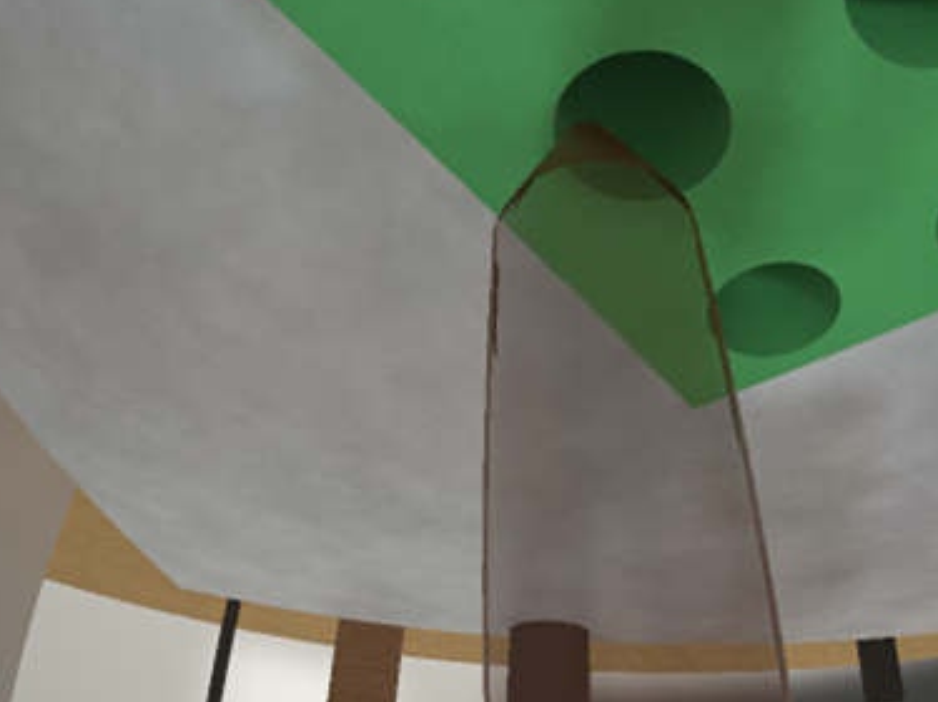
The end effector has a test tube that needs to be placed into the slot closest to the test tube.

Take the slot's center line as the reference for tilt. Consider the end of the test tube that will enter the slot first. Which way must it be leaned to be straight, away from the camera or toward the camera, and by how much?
Away from the camera, 4.1°
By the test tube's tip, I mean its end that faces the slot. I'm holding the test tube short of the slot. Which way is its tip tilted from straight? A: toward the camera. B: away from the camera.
A
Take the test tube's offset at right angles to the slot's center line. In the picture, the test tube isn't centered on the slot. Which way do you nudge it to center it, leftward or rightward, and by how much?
Rightward, 7.3 mm
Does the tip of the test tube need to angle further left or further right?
Further right
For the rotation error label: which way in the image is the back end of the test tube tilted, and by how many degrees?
Right, 3.8°
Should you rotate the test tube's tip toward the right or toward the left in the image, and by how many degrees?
Toward the right, 3.8°
